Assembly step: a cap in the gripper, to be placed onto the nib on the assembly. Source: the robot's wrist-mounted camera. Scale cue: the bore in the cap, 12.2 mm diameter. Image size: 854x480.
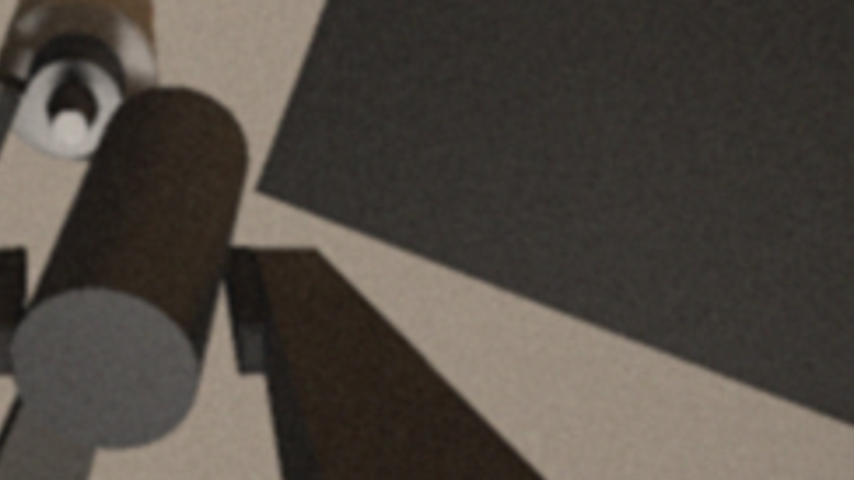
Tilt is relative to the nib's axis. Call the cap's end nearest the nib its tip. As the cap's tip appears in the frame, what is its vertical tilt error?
Tip tilted up

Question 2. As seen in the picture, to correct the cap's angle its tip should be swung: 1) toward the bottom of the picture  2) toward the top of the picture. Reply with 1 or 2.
1

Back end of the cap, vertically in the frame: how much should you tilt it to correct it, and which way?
11°, up

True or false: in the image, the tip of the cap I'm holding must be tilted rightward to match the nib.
False

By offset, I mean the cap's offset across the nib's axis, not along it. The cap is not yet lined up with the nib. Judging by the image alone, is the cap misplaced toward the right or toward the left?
Toward the right

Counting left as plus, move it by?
10 mm

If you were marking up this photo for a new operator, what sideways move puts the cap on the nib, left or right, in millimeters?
Left, 10 mm
